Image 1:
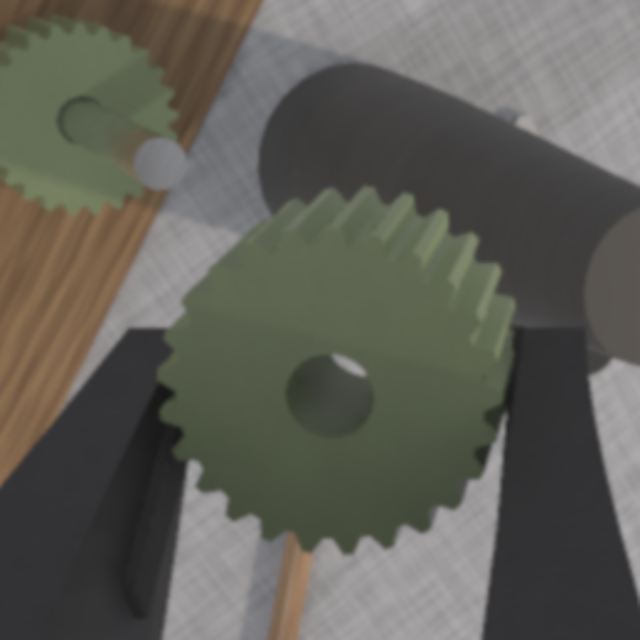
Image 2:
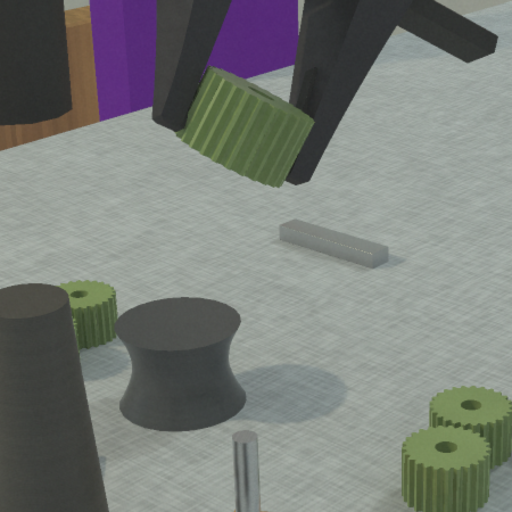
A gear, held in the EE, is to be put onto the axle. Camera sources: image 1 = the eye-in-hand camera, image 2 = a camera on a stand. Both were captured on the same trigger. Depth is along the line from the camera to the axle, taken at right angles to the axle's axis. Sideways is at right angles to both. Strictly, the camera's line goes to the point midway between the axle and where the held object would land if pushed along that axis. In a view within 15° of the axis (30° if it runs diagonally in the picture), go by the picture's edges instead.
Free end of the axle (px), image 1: (160, 163)
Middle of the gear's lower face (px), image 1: (365, 338)
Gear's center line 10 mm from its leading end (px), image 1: (347, 368)
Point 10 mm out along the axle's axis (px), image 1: (181, 175)
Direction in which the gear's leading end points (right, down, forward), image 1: [0.00, -0.29, 0.96]
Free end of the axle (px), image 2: (244, 436)
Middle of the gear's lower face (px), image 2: (228, 159)
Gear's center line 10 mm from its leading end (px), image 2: (246, 123)
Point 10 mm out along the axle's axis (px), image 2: (243, 403)
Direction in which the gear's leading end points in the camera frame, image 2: [-0.47, 0.86, 0.18]
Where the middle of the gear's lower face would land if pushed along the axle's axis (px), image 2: (241, 426)
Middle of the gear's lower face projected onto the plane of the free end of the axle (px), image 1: (158, 207)

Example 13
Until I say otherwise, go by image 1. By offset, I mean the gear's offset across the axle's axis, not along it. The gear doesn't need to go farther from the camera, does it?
No, it doesn't.

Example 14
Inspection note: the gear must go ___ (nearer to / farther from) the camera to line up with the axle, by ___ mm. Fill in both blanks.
Nearer to, 2.8 mm

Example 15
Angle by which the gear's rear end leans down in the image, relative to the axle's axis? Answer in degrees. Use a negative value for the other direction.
18

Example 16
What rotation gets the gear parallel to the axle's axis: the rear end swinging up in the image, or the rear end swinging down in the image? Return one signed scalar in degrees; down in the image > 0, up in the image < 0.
-18

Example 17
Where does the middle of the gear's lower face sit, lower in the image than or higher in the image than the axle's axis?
Lower

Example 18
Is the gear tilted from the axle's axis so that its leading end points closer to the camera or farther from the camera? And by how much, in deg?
25° farther

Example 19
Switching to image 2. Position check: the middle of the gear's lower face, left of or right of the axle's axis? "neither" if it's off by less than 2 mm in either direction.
neither
